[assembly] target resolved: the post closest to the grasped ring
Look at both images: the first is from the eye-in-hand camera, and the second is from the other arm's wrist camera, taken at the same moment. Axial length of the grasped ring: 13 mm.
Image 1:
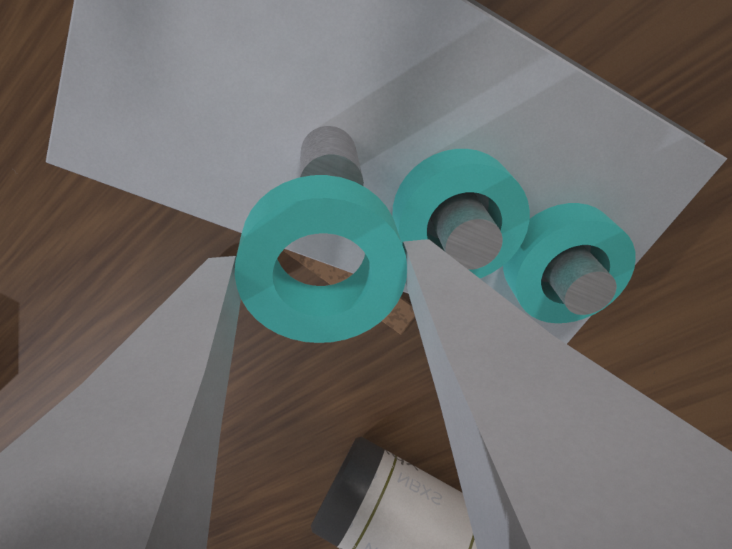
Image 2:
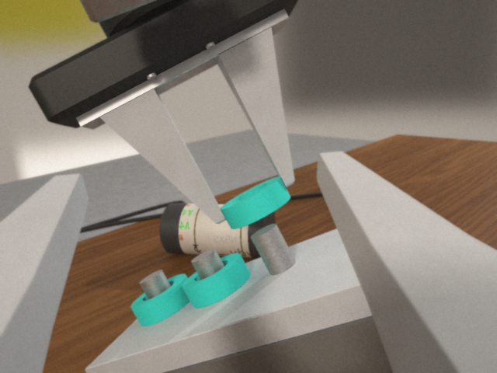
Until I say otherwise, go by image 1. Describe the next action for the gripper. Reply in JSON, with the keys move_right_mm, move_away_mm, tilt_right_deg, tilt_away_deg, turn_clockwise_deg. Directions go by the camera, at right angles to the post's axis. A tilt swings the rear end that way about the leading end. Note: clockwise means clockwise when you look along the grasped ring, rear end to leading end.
{"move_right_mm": 3.5, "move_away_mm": -13.3, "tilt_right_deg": -1, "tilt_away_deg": 0, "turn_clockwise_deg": 0}
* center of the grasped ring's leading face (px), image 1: (321, 248)
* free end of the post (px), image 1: (331, 185)
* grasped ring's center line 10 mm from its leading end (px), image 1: (322, 270)
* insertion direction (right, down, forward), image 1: [-0.10, -0.54, 0.84]
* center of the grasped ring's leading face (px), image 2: (260, 212)
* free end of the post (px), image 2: (263, 230)
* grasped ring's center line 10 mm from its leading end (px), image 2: (252, 197)
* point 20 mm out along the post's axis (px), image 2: (246, 198)
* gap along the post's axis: 7.4 mm
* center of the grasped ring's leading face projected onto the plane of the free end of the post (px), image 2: (266, 223)
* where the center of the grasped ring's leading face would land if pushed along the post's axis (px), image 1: (320, 234)

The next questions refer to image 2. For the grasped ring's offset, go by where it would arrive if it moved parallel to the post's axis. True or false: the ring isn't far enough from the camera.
False

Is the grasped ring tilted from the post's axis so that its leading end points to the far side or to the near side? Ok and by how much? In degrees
0°
